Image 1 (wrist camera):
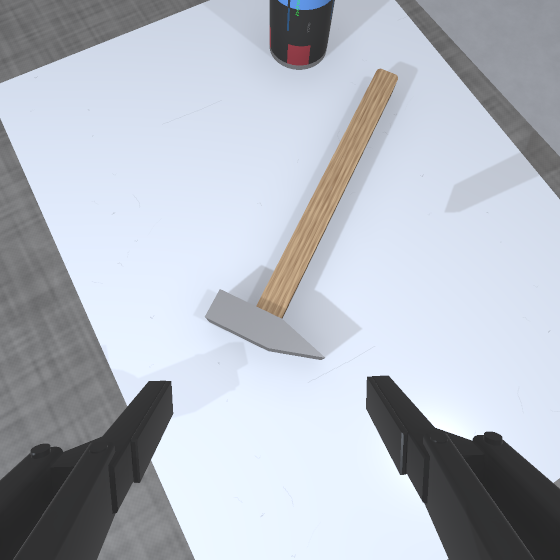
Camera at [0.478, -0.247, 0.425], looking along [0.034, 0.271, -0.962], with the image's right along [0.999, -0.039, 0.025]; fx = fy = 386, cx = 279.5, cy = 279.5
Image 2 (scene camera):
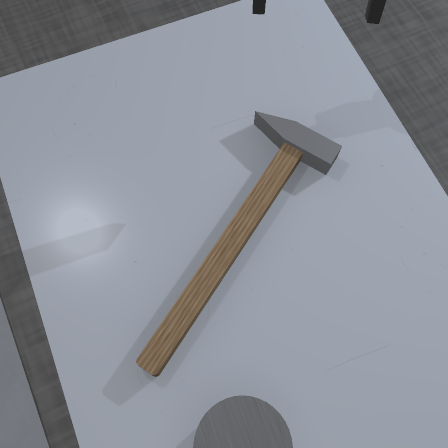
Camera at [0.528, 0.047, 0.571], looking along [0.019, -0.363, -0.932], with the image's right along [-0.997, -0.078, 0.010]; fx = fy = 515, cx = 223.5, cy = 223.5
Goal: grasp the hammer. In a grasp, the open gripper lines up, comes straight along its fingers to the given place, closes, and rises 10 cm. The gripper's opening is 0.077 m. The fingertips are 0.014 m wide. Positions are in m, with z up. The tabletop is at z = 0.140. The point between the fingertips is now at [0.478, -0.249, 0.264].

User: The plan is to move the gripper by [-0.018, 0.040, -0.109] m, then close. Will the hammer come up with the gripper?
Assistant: No.

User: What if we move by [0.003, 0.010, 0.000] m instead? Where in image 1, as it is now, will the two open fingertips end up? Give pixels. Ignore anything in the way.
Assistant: [181, 372] and [371, 367]

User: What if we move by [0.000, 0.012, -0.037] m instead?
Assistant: [191, 369] and [346, 366]

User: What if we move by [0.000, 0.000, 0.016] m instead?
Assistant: [161, 398] and [376, 392]

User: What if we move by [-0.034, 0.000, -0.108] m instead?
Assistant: [160, 396] and [277, 393]

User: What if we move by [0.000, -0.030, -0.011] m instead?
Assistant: [176, 474] and [366, 468]

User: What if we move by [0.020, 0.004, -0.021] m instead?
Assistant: [228, 386] and [396, 382]
